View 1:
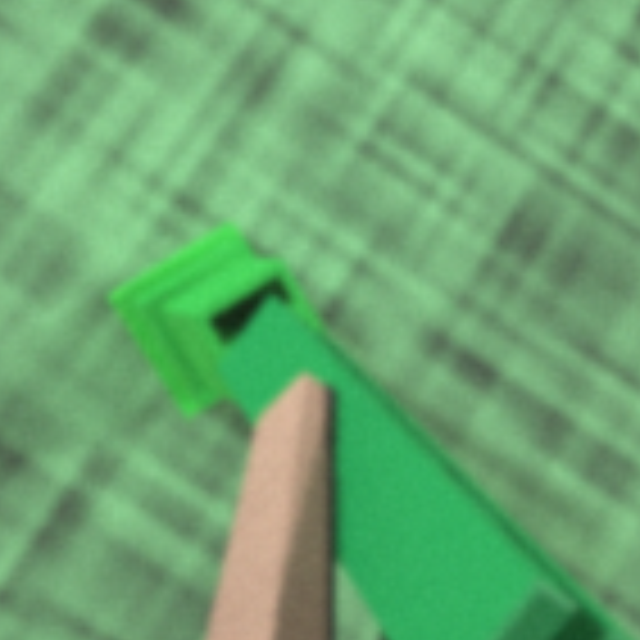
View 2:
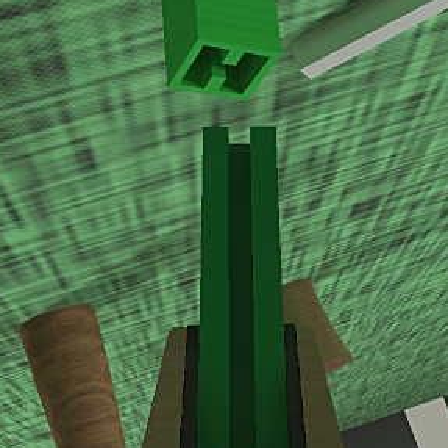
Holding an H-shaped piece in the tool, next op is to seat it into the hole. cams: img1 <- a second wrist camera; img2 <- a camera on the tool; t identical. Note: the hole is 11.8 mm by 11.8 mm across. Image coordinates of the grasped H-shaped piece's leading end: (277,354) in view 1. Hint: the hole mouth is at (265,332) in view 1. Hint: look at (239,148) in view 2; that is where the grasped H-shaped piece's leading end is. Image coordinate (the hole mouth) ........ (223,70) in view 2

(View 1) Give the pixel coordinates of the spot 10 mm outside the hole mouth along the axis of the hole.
(284,337)
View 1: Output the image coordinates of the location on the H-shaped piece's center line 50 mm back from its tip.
(401,507)
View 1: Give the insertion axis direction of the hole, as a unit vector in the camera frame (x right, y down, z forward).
[-0.33, -0.01, 0.94]
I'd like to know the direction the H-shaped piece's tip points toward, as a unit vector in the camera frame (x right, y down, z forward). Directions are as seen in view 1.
[-0.28, -0.21, 0.94]
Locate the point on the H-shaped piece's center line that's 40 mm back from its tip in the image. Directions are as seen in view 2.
(242,381)
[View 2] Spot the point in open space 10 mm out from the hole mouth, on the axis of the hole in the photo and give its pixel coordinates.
(228,122)
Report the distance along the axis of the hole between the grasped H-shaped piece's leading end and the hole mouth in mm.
16 mm
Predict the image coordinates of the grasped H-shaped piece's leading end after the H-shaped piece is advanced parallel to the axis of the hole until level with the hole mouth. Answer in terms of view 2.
(230,60)
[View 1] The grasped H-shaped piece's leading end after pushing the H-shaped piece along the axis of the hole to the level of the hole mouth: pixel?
(245,346)
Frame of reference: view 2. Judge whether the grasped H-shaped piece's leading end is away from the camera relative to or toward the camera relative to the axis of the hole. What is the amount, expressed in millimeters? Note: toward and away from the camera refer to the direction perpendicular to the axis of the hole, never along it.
toward, 3 mm
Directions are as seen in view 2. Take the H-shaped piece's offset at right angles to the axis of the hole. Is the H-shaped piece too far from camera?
No
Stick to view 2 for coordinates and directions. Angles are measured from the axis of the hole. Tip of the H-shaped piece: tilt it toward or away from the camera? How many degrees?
Toward, 11°
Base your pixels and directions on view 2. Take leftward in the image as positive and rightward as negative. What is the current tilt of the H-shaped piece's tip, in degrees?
-4°
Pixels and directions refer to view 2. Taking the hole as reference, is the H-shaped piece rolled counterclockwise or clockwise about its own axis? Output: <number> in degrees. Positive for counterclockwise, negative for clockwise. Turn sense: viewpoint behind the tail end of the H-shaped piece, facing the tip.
23
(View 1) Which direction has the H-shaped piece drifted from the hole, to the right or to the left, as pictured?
It has drifted to the left.
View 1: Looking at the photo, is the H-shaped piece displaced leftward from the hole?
Yes
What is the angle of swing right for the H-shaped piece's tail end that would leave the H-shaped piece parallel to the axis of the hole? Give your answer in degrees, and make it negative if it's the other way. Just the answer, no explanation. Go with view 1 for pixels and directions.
3
